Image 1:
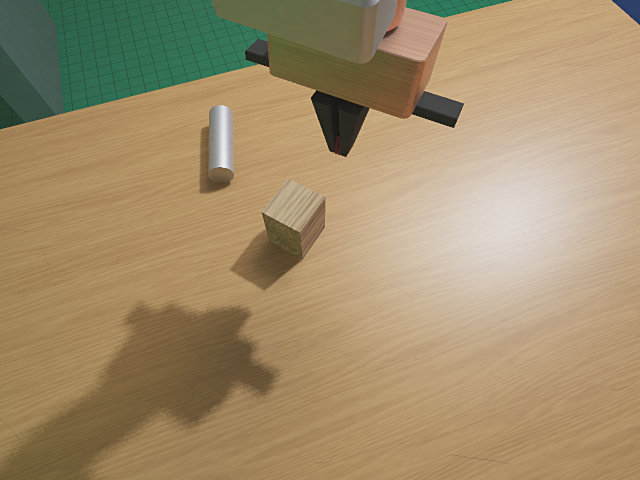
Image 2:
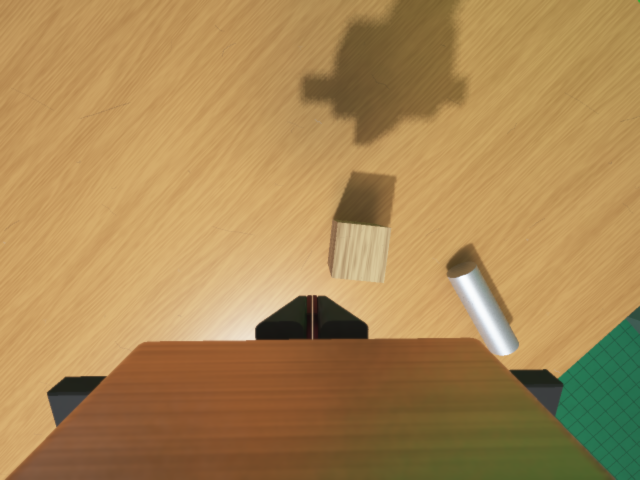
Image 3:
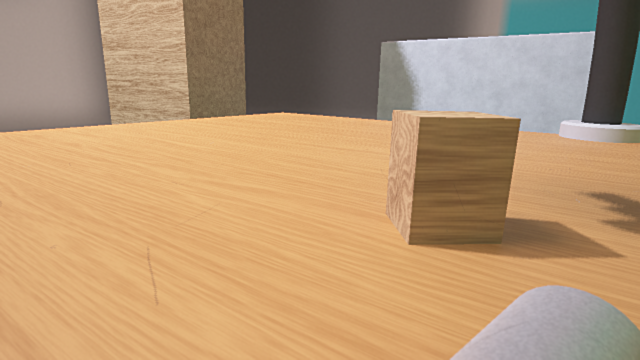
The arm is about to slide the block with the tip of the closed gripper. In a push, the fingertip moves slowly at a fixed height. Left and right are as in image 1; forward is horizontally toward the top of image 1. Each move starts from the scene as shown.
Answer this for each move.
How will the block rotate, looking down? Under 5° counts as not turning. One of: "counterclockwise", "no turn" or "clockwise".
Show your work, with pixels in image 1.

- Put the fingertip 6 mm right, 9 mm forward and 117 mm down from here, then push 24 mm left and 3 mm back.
Center of mass: (295, 220)
Path: (341, 226) to (315, 228)
The line of the push goes through the center of mass.
The fingertip meets that side 38° from head-on, so it slides along it, and the force ends up right of the center of mass.
That turns it counterclockwise.
Answer: counterclockwise

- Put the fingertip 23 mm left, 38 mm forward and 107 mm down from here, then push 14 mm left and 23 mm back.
Center of mass: (295, 220)
Path: (311, 193) to (295, 215)
Looking along the push, its line passes 7 mm right of the center of mass.
Pushing on the right turns it counterclockwise.
Answer: counterclockwise

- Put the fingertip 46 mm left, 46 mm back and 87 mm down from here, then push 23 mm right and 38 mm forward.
Center of mass: (295, 220)
Path: (278, 268) to (308, 225)
Looking along the push, its line passes 16 mm right of the center of mass.
Pushing on the right turns it counterclockwise.
Answer: counterclockwise

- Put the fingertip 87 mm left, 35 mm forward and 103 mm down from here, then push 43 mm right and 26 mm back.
Center of mass: (295, 220)
Path: (240, 193) to (287, 218)
The line of the push goes through the center of mass.
That leaves almost no lever to turn it.
Answer: no turn
